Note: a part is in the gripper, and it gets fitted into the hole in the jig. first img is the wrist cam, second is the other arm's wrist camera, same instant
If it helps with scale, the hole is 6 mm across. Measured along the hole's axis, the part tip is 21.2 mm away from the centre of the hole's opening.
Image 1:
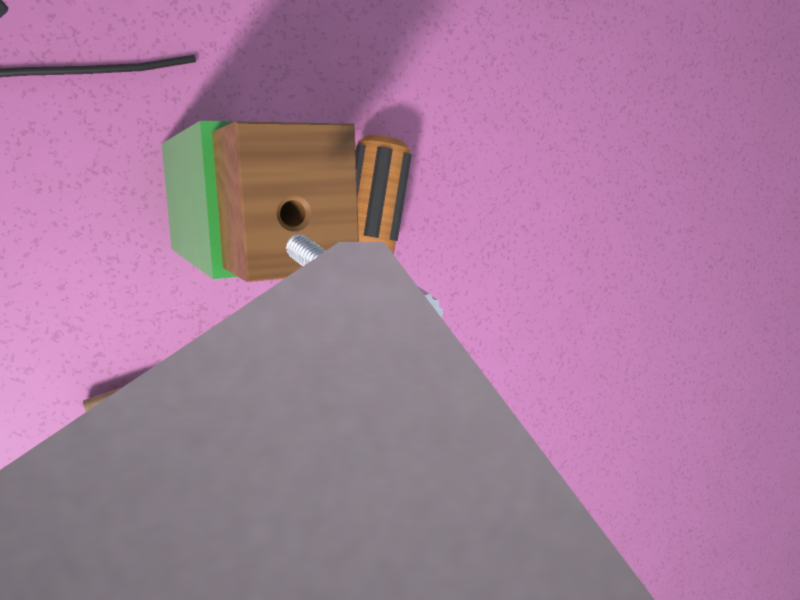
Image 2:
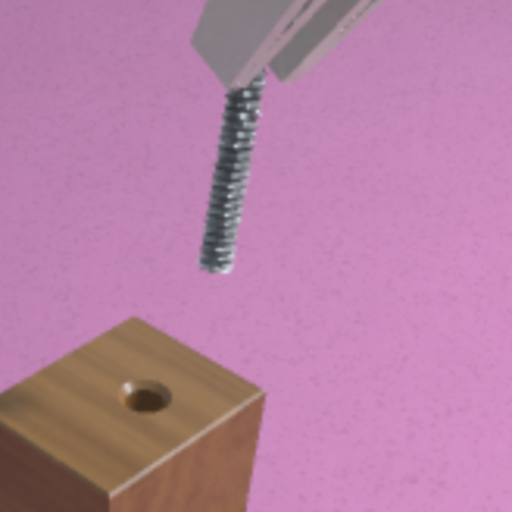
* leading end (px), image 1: [297, 245]
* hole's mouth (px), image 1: [294, 213]
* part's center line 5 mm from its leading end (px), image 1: [308, 254]
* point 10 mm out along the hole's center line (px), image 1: [308, 215]
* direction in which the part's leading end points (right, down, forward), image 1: [-0.54, -0.38, 0.76]
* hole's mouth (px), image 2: [145, 396]
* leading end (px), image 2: [214, 268]
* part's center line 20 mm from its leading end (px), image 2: [242, 103]
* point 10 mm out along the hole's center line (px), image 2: [149, 337]
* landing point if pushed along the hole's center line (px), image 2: [198, 400]
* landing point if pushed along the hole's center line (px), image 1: [268, 237]
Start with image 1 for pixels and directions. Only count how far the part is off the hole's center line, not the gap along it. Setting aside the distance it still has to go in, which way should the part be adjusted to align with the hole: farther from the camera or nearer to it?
Farther
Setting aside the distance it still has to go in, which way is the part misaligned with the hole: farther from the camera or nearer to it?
Nearer
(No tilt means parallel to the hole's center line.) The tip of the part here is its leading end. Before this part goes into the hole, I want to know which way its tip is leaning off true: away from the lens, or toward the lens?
Toward the lens
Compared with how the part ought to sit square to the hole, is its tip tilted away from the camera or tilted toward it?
Toward it
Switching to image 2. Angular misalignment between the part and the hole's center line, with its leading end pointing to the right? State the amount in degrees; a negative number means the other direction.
-3.4
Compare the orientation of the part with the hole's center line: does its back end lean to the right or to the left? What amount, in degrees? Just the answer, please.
right, 3.4 deg
